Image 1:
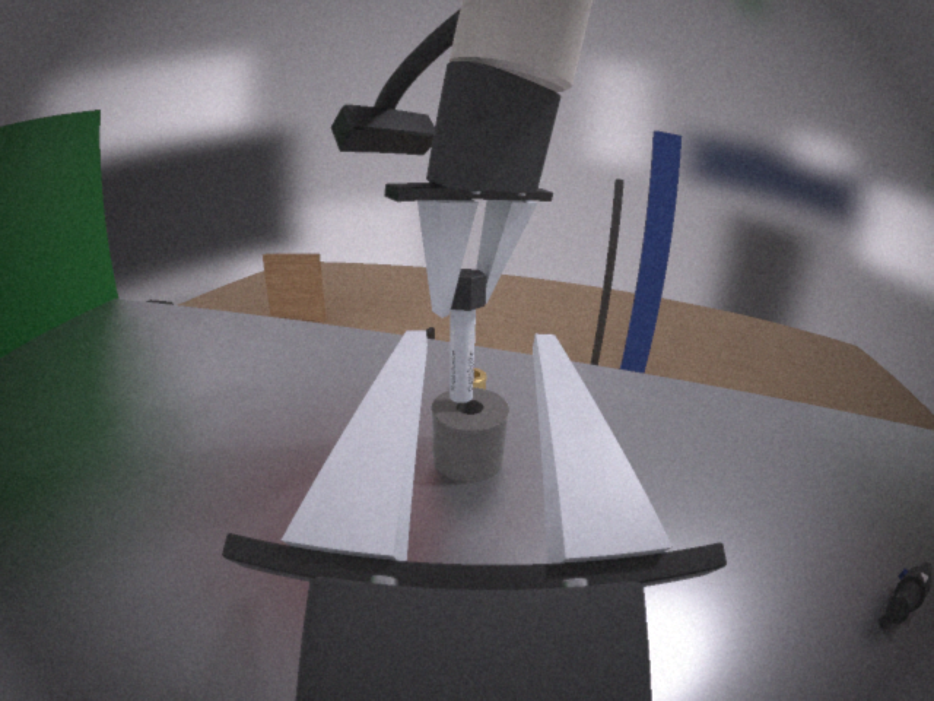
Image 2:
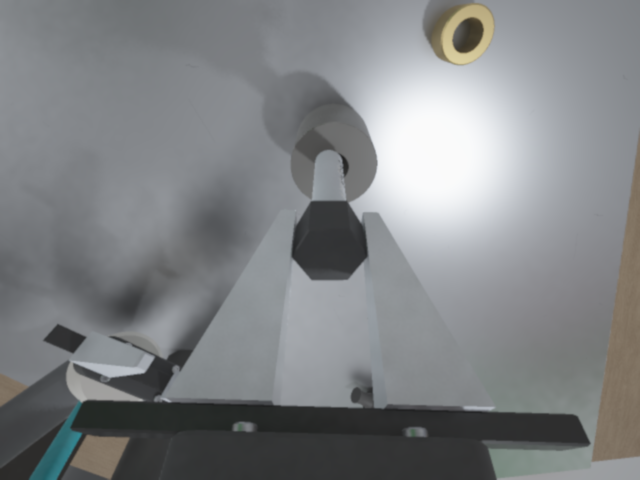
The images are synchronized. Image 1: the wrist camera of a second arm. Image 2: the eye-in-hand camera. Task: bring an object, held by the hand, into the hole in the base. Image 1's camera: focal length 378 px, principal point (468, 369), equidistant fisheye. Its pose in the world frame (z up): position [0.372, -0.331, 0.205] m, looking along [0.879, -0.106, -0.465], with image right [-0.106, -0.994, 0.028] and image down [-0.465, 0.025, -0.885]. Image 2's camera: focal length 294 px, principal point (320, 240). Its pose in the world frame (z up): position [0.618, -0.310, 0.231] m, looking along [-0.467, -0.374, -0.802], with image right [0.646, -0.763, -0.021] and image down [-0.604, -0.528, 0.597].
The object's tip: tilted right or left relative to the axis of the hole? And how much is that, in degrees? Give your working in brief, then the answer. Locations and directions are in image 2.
Tip at (328, 163)
50 mm back along its center line: (329, 211)
If it were straight, that would be at (329, 211)
The difference has a component of 0.0 px left
At about 2.5 px/mm, that's 0.0 / 2.5 = 0.0 mm
Its rear end leans asin(0.0 / 50) = 0° that way
=> 0°

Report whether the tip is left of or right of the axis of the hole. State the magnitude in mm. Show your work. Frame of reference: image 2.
Tip at (328, 163), hole at (333, 167)
Gap along the axis ≈ 6.6 mm
Pushed straight in, it lands at (328, 158)
Its miss has a component of 4.7 px left
Scale that way ≈ 1.79 px/mm
Offset = 4.7 / 1.79 = 2.6 mm
=> left, 2.6 mm

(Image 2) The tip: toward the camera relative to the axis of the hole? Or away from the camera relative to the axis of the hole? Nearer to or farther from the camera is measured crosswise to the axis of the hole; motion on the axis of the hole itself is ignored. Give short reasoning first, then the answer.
Image 2: tip at (328, 163), hole at (333, 167)
Image 1: tip at (461, 396), hole at (470, 406)
Let g be the gap along the axis, d the offset away from image 2's camera, and s the offset to the right in image 2
s ≈ -2.6 mm
In image 2 it looks -2.4 mm out along the axis: 0.39 g + 0.92 d + 0.02 s = -2.4
In image 1 it looks 6.3 mm out along the axis: 0.84 g - 0.35 d + 0.42 s = 6.3
Solving: g = 6.6 mm, d = -5.3 mm
=> toward
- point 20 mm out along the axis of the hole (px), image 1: (471, 379)
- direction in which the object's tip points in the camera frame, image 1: [-0.03, 0.89, 0.46]
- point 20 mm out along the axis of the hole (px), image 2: (334, 183)
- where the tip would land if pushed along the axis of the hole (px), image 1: (460, 405)
